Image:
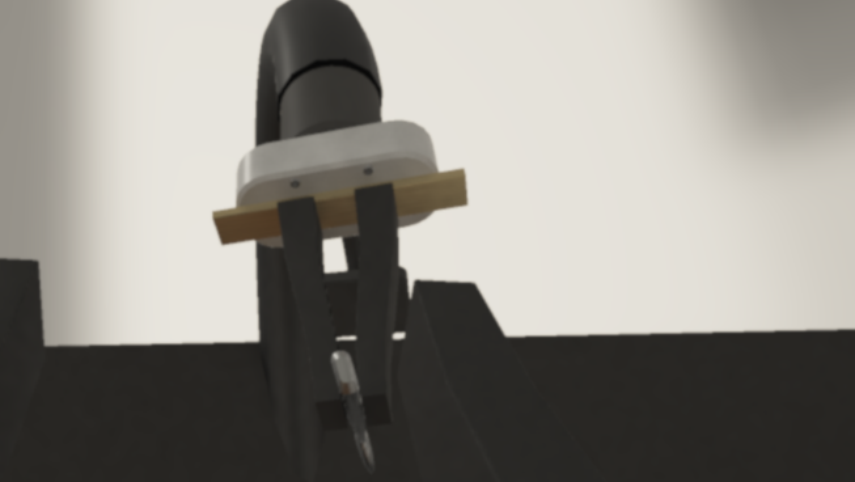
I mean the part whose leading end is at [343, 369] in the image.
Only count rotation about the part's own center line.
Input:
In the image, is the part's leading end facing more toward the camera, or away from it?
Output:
Toward

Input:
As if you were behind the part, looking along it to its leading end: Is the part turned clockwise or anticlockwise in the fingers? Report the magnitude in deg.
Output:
Clockwise, 9°

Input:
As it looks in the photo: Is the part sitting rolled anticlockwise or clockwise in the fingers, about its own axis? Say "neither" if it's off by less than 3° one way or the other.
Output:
Anticlockwise
